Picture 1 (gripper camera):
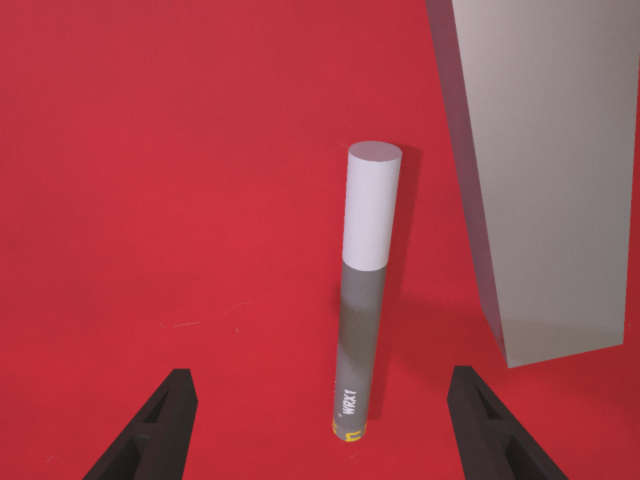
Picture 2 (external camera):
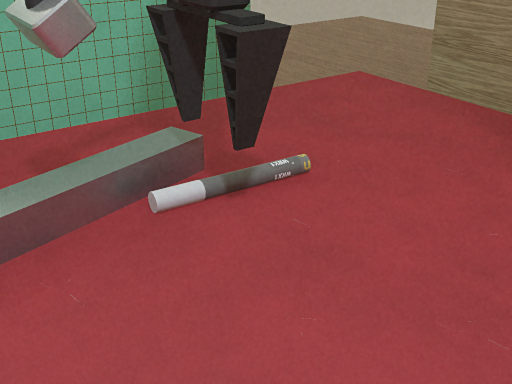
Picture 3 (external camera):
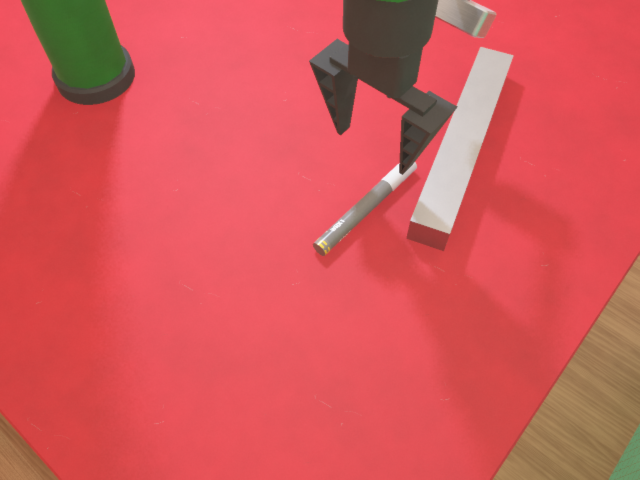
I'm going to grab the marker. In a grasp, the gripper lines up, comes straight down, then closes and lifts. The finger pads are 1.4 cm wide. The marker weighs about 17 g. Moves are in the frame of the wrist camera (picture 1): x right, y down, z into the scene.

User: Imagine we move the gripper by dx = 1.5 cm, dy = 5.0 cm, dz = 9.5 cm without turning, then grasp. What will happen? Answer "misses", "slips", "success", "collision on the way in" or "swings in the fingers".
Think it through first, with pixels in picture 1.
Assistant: Open fingertips: (281, 426) and (424, 424)
Their height above the table: 0.7 cm
Way in: clear.
The fingers overlap it by 0.9 cm from their tips.
Width at the pads: 1.5 cm
Once gripped, the pads press on it head-on.
Weight: about 17 g
Center of mass: (359, 318), 6.8 cm horizontally from the middle of where it's gripped
The pads can hold that.
Answer: success

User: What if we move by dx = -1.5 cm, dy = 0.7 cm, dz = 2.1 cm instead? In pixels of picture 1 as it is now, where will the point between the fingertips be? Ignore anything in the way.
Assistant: (275, 386)

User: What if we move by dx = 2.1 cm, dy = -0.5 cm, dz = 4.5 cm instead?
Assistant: (379, 332)

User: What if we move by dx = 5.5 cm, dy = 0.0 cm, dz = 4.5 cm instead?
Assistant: (469, 344)
